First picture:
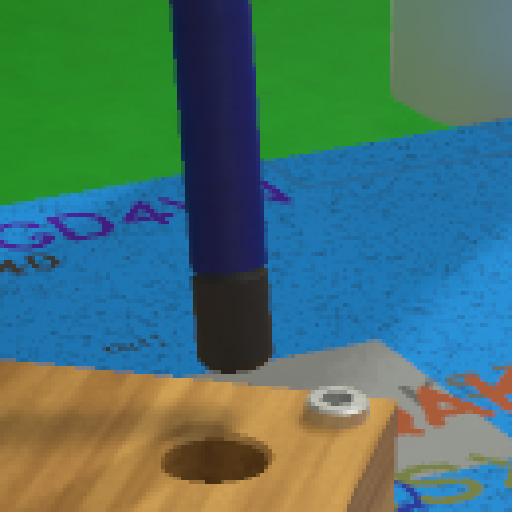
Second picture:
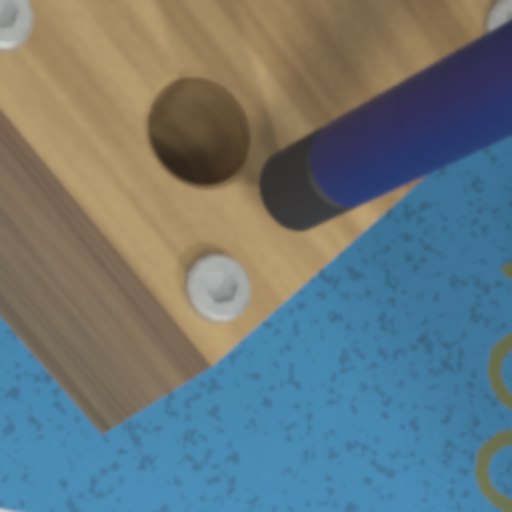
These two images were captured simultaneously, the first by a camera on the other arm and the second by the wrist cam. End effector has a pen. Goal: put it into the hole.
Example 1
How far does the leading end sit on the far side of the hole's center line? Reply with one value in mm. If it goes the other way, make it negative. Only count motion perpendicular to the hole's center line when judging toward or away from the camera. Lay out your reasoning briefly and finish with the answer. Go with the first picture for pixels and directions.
The first picture: leading end at x=235, y=365, hole at x=214, y=457
The second picture: leading end at x=289, y=193, hole at x=201, y=129
Let g be the gap along the axis, d the offset away from the first picture's camera, and s the offset to the right in the first picture
s ≈ 2.2 mm
In the first picture it looks 9.8 mm out along the axis: 0.9 g + 0.44 d = 9.8
In the second picture it looks 10.4 mm across the axis (right is positive): 0.99 d + 0.13 s = 10.4
Solving: g = 5.9 mm, d = 10.2 mm
So: 10.2
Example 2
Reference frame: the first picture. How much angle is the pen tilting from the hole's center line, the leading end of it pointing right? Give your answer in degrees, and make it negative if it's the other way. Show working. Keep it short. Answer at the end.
Leading end at x=235, y=365
30 mm back along its center line: x=216, y=81
If it were straight, that would be at x=238, y=90
The difference has a component of 22.3 px left
At about 10.0 px/mm, that's 22.3 / 10.0 = 2.2 mm
Its back end leans asin(2.2 / 30) = 4° that way, so its leading end points right
So: 4
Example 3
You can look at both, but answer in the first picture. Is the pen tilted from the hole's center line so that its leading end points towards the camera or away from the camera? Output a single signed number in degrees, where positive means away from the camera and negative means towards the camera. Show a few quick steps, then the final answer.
If it were straight, the pen would be seen about 66° from end-on
It's seen about 74° from end-on
Its back end leans 74 - 66 = 8° away from the camera, so its leading end points towards the camera
So: -8
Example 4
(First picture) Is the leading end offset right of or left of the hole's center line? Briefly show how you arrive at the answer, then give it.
Leading end at x=235, y=365, hole at x=214, y=457
Gap along the axis ≈ 5.9 mm
Pushed straight in, it lands at x=235, y=415
Its miss has a component of 21.1 px right
Scale that way ≈ 9.52 px/mm
Offset = 21.1 / 9.52 = 2.2 mm
So: Right
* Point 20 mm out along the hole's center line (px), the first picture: x=214, y=277
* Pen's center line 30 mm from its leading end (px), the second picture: x=466, y=102
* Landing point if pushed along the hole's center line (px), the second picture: x=269, y=209
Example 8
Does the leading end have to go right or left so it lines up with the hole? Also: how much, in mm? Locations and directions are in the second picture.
Left, 7.4 mm
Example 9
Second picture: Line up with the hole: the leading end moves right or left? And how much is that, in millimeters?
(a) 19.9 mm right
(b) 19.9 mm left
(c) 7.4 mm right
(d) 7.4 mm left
d
